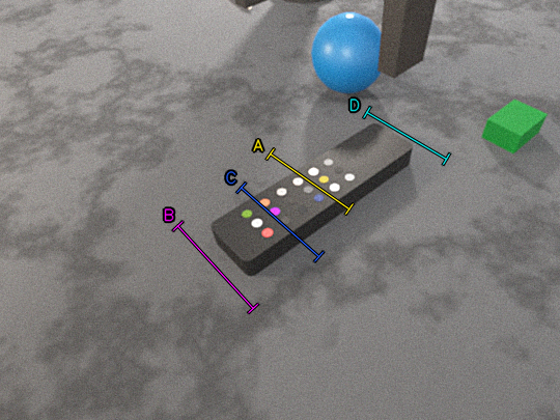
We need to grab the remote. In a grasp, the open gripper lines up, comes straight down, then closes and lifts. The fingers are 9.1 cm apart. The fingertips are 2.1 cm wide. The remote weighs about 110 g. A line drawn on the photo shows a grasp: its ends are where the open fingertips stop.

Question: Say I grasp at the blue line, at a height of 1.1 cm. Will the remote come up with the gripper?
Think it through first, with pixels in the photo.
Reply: Open fingertips: [241, 187] and [319, 256]
Way in: clear.
The fingers overlap it by 0.7 cm from their tips.
Width at the pads: 4.5 cm
Once gripped, the pads press on it head-on.
Weight: about 110 g
Center of mass: [320, 190], 4.4 cm horizontally from the middle of where it's gripped
The pads can hold that.
Answer: Yes.
